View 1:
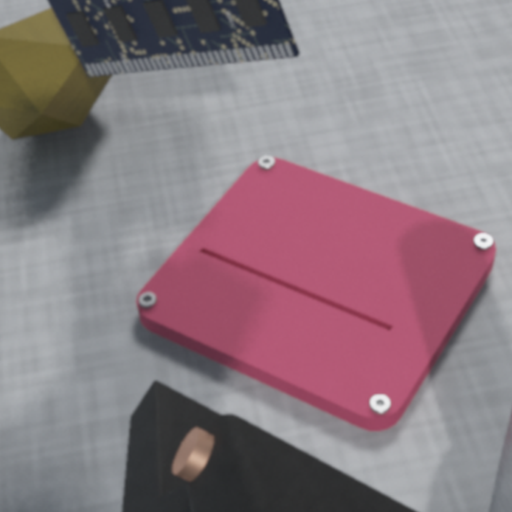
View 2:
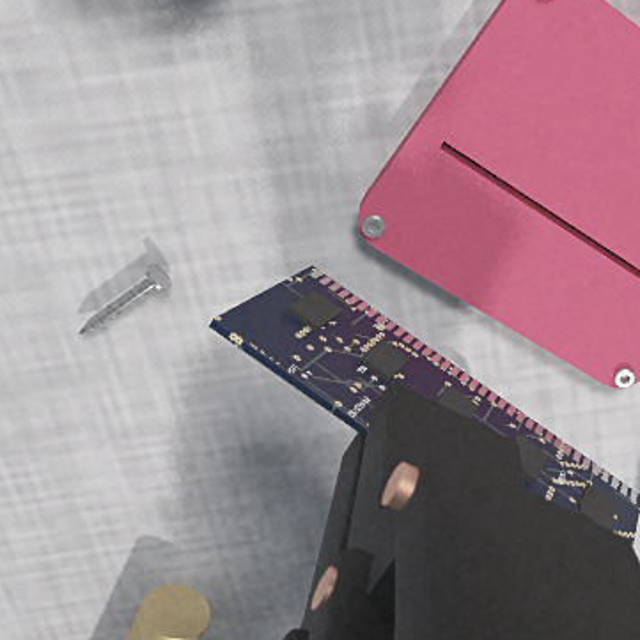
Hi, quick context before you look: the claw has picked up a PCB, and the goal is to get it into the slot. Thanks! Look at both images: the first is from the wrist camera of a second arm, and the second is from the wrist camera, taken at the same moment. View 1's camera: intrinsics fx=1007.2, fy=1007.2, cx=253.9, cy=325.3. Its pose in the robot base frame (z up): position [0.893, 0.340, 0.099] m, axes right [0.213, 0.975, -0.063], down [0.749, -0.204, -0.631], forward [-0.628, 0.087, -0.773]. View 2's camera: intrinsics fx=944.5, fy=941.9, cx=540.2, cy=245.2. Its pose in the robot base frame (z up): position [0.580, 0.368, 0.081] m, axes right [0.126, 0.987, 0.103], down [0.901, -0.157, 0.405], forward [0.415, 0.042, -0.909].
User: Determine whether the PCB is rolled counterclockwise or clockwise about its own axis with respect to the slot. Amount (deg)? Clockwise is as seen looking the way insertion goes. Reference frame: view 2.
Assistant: 4.0° counterclockwise

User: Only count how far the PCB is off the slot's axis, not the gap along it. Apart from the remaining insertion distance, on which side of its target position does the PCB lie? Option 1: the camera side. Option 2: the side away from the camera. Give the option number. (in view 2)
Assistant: 1

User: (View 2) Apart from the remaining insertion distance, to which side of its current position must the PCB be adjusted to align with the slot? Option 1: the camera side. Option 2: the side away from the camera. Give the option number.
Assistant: 2

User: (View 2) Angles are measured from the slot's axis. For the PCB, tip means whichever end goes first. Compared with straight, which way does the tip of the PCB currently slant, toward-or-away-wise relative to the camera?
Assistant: Away from the camera
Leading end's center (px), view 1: (186, 66)
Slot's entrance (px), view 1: (292, 287)
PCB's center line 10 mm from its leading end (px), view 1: (170, 32)
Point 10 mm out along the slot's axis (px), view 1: (291, 266)
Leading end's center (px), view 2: (473, 382)
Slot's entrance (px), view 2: (554, 218)
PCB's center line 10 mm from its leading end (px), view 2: (458, 403)
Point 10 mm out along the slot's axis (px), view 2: (559, 233)
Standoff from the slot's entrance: 86.9 mm
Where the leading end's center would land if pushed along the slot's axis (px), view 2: (461, 205)
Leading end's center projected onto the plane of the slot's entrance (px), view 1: (216, 284)
